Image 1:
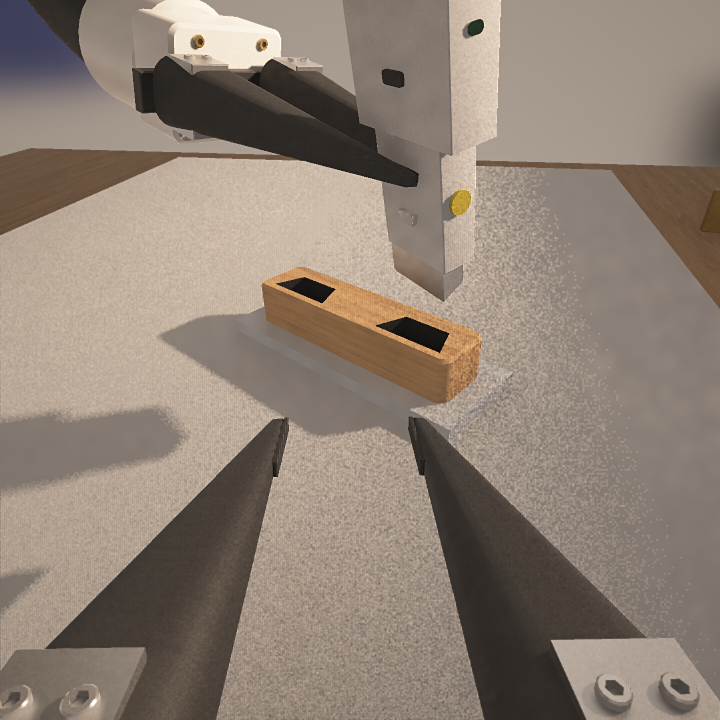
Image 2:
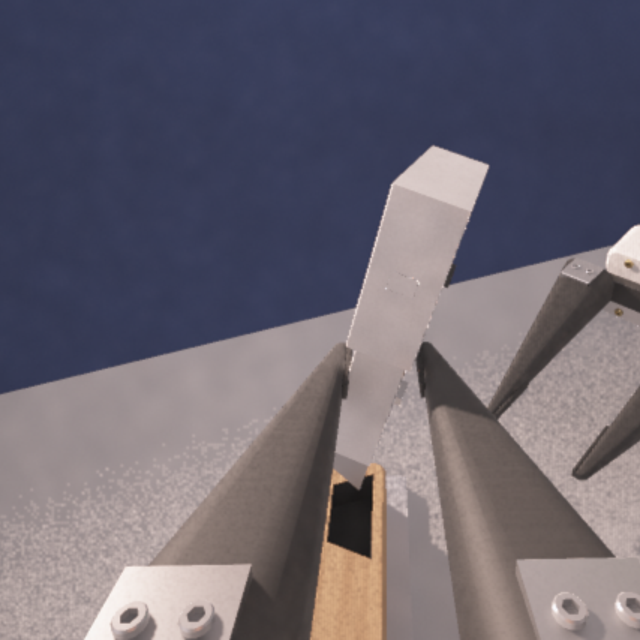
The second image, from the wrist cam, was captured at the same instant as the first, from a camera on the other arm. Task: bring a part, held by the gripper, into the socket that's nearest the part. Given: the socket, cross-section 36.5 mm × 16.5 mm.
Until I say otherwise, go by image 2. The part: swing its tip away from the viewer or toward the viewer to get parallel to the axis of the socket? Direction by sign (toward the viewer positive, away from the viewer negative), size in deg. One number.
0

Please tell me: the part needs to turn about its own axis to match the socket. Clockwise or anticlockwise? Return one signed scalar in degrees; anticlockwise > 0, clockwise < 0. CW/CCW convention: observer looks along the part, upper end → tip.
16

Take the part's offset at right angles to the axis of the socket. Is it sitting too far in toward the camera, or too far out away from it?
Too far out away from it

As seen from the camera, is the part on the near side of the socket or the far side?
far

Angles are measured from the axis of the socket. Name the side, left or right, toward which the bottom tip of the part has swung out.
left

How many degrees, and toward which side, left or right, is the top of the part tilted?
11 degrees, right
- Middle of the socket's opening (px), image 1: [416, 331]
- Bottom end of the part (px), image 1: [431, 279]
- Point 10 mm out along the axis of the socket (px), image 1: [417, 312]
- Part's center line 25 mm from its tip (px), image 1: [428, 224]
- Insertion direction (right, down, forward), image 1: [0.02, 0.83, 0.55]
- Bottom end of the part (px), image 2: [354, 449]
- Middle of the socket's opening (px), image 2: [351, 512]
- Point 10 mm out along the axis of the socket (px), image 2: [352, 495]
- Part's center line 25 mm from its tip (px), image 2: [371, 399]
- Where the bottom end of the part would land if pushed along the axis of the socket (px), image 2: [352, 498]
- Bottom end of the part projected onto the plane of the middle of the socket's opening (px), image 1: [427, 336]

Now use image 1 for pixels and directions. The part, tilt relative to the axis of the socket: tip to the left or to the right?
Right

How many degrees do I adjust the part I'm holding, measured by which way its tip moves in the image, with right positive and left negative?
-6°
